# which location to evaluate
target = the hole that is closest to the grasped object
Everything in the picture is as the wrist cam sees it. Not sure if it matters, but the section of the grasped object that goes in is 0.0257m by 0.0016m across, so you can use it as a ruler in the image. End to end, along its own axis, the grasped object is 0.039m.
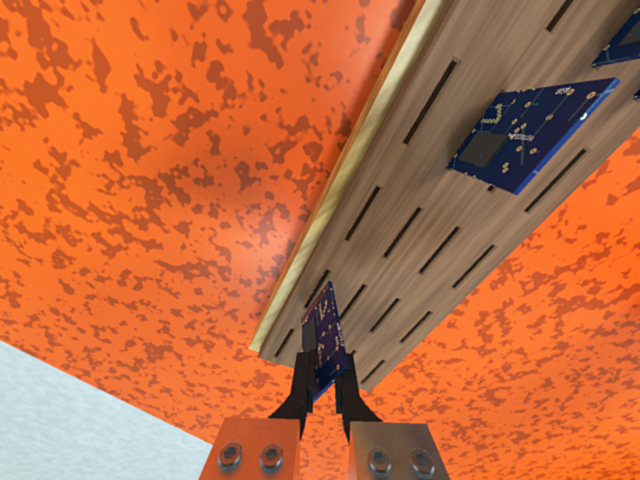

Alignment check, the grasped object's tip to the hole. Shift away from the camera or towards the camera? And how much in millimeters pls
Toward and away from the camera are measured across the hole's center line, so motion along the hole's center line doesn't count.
away, 0.1 mm
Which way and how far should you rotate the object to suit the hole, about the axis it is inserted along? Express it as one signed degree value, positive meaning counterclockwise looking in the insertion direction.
+4°
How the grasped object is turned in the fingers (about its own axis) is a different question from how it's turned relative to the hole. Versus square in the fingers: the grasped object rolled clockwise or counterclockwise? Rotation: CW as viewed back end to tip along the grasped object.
clockwise
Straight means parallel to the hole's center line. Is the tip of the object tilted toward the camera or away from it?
toward
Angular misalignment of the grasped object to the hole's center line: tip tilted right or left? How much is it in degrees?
left, 6°
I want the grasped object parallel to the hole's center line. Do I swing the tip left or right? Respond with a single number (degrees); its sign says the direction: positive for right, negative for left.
6
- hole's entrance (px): (316, 290)
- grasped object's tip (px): (315, 300)
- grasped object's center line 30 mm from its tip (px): (322, 362)
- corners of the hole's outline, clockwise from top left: (326, 270), (330, 271), (307, 309), (303, 307)
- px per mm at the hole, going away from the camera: 1.6
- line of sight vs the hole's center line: 40°
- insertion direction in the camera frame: [0.01, -0.47, 0.88]
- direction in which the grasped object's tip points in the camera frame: [-0.09, -0.51, 0.86]
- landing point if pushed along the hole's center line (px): (316, 290)
